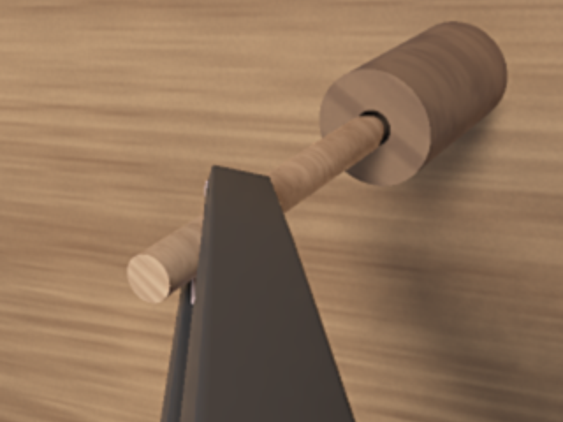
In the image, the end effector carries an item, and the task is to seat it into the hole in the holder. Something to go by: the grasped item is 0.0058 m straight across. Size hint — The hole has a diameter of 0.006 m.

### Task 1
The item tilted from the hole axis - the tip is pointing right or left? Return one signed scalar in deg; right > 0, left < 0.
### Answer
0.0
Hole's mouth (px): [373, 128]
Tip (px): [372, 128]
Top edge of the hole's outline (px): [373, 110]
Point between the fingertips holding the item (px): [226, 211]
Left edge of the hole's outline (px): [356, 125]
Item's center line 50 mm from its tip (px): [199, 244]
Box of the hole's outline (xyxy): [356, 109, 390, 146]
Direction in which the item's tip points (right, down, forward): [0.51, -0.22, 0.83]
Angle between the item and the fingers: 34.2°
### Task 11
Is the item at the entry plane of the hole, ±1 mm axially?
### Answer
Yes
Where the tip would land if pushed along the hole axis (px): [373, 128]
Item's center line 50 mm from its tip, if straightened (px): [199, 244]
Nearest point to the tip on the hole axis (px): [372, 128]
